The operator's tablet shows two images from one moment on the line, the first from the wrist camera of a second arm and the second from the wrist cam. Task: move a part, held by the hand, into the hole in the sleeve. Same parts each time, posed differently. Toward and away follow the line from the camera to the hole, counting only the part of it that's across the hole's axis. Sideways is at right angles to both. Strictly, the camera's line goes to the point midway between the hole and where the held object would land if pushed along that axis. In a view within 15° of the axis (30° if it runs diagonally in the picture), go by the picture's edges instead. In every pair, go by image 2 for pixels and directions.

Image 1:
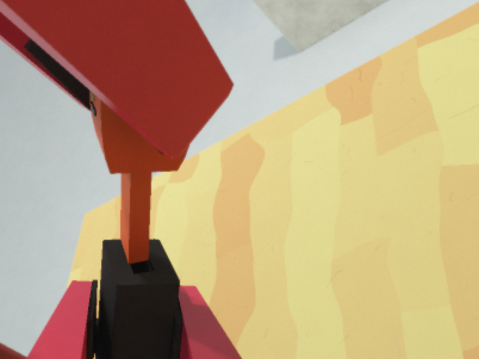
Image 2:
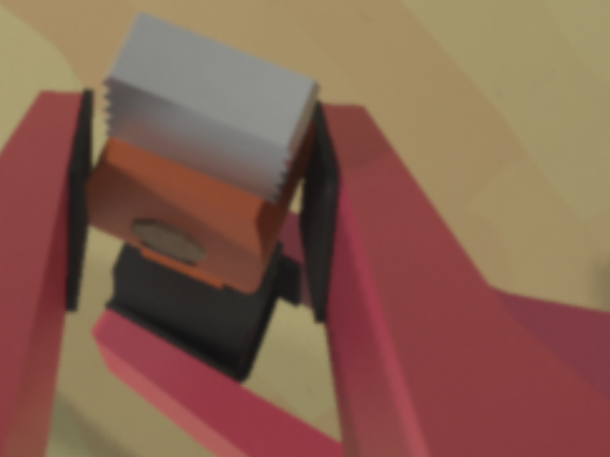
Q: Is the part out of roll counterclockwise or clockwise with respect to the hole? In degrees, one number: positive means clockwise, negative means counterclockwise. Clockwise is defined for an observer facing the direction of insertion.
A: 1

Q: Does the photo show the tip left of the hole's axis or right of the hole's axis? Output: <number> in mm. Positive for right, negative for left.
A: -1.4

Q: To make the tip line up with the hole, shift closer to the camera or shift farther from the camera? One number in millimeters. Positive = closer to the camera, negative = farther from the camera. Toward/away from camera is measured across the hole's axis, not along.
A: -0.6
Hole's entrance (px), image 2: (198, 258)
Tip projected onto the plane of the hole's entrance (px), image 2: (187, 261)
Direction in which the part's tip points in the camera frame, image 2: [-0.02, 0.38, 0.93]

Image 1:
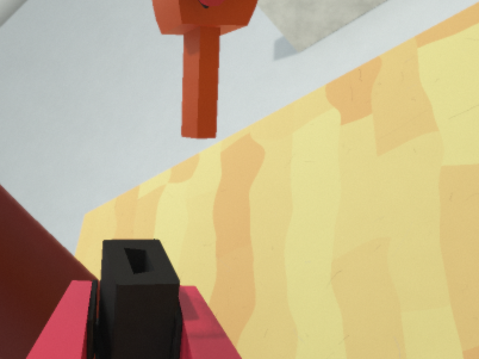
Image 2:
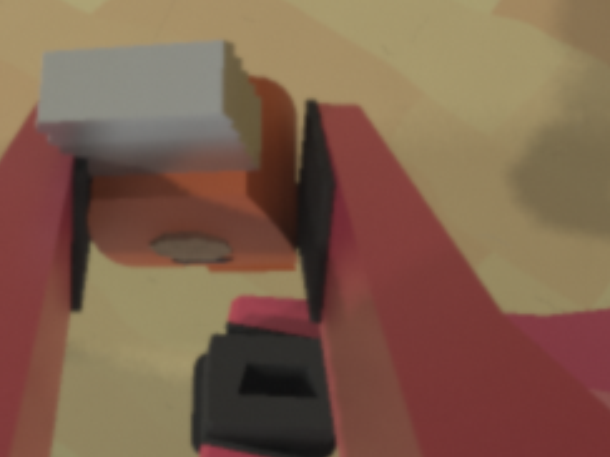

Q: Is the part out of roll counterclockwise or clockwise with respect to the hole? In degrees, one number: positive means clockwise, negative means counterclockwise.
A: 0

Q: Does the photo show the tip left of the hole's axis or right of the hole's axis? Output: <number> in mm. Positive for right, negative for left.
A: -5.2

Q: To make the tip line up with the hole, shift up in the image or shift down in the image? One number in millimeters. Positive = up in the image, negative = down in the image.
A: -11.6
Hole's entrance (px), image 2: (278, 380)
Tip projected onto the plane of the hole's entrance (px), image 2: (240, 301)
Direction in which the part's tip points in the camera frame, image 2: [0.24, 0.37, 0.90]

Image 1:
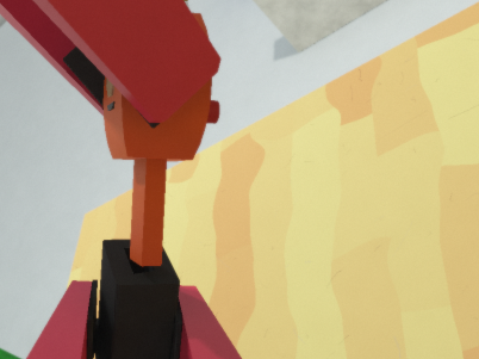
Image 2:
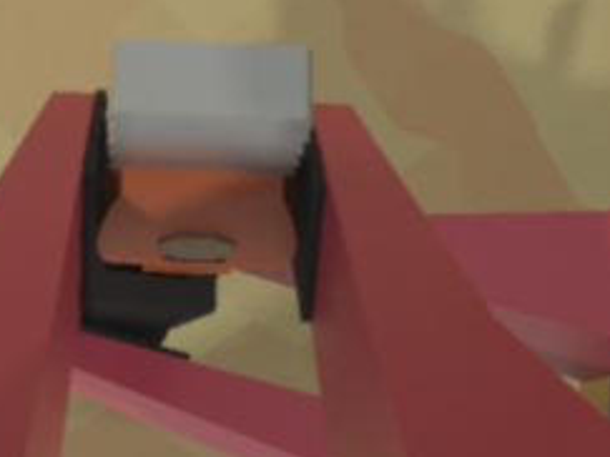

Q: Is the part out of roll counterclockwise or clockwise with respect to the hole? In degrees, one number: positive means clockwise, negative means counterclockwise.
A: 0

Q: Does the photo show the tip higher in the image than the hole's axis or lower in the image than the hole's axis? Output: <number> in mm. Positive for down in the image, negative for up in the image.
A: 2.4

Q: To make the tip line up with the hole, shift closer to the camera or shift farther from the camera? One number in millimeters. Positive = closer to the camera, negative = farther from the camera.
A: 4.1
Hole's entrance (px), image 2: (148, 257)
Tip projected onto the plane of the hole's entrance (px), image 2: (181, 260)
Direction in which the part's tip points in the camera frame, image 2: [-0.02, 0.38, 0.93]

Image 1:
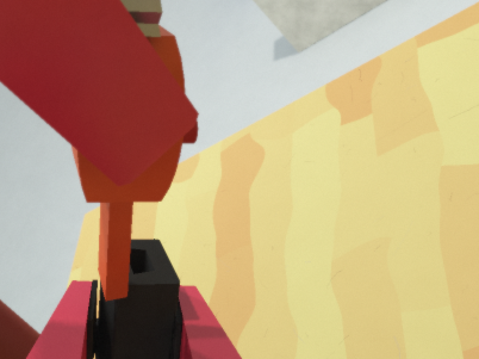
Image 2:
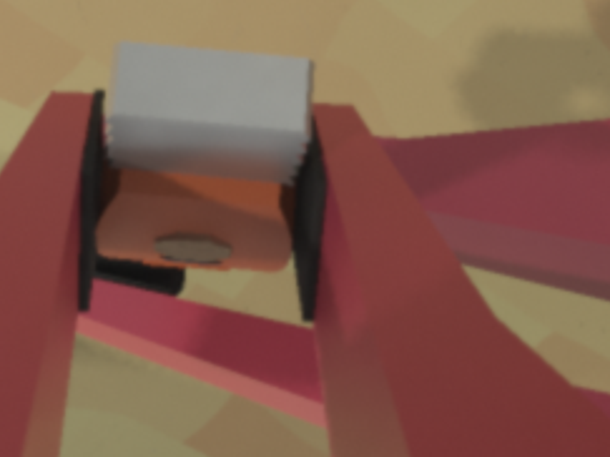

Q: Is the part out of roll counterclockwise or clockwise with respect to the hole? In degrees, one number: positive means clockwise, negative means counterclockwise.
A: 1

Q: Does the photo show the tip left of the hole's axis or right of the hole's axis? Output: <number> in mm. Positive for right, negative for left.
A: 10.8

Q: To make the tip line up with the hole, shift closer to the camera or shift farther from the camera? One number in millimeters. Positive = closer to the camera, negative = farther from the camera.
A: -8.1
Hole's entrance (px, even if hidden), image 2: (108, 192)
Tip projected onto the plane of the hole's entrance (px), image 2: (187, 253)
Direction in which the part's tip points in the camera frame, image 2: [-0.02, 0.35, 0.94]

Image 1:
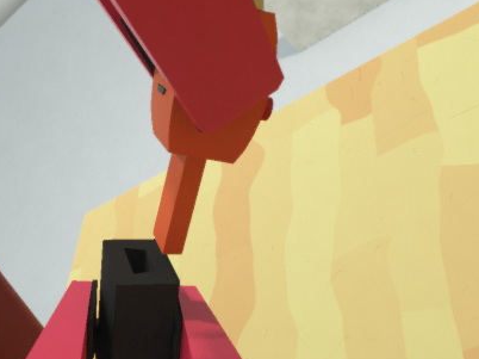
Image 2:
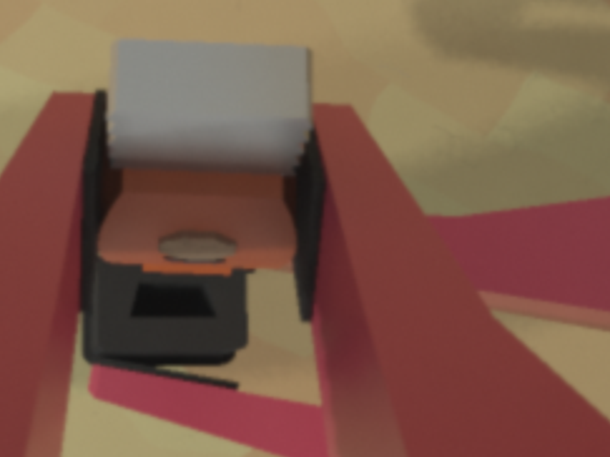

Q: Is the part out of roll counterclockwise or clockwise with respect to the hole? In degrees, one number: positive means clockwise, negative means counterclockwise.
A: 3

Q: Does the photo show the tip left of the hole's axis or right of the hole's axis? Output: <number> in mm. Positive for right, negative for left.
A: 1.5

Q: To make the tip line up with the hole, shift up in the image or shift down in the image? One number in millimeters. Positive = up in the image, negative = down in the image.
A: -5.2
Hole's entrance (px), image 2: (173, 299)
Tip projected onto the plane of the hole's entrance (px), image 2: (183, 261)
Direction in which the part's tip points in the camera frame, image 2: [-0.02, 0.38, 0.93]
